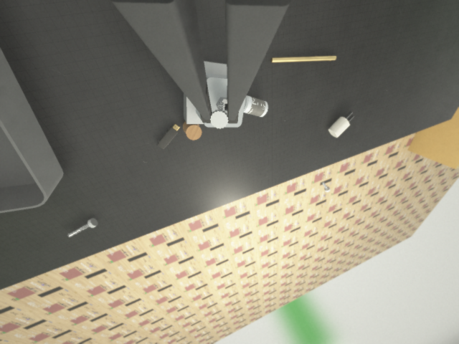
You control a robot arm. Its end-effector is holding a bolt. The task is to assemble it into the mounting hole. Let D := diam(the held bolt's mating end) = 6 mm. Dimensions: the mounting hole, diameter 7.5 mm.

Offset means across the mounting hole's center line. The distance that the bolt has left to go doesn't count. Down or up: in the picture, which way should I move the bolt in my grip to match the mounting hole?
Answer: down
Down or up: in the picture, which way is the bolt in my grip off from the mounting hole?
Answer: up
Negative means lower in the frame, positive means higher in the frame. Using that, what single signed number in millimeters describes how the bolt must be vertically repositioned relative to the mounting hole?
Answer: -5.4 mm
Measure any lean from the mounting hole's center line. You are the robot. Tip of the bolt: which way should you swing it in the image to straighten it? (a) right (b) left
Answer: b
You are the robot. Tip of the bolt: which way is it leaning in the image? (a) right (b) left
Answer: a
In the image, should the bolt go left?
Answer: No
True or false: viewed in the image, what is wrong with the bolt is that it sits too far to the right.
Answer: False
